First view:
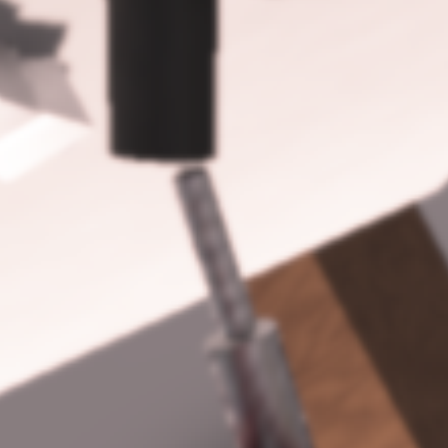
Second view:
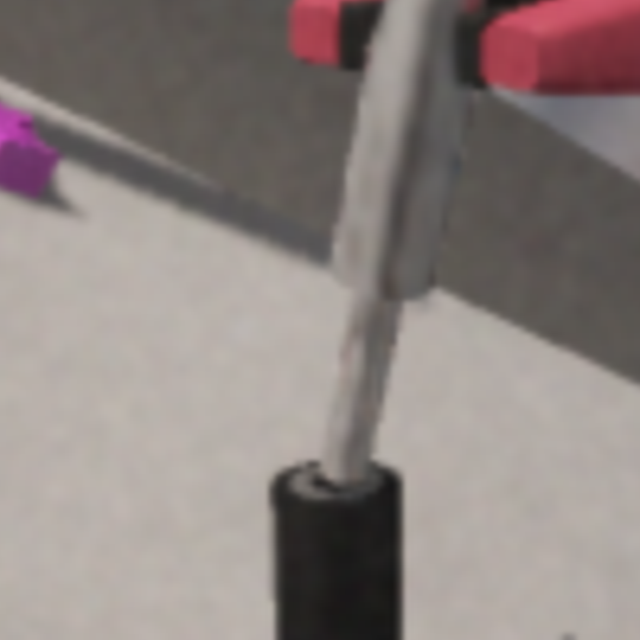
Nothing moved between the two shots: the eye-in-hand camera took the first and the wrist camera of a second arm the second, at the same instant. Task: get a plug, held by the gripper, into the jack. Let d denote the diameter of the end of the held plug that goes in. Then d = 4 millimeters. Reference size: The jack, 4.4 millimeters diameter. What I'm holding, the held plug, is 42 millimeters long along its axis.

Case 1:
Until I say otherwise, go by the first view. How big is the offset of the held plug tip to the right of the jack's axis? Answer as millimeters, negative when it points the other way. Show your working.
Leading end at x=188, y=168, jack at x=163, y=154
Gap along the axis ≈ 1.5 mm
Pushed straight in, it lands at x=188, y=153
Its miss has a component of 24.4 px to the right
Scale that way ≈ 10.19 px/mm
Offset = 24.4 / 10.19 = 2.4 mm
Final answer: 2.4
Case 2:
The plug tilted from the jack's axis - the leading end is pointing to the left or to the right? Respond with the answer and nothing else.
left
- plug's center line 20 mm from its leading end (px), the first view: x=246, y=351
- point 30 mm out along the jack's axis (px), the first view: x=166, y=440
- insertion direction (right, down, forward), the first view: [0.06, -0.94, -0.34]
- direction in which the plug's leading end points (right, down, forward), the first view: [-0.23, -0.89, -0.39]
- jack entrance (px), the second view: x=336, y=481
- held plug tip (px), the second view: x=342, y=476
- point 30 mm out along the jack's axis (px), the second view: x=328, y=112
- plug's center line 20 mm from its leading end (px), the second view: x=387, y=252
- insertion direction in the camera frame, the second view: [-0.01, 0.97, 0.25]
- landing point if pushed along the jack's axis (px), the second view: x=342, y=494
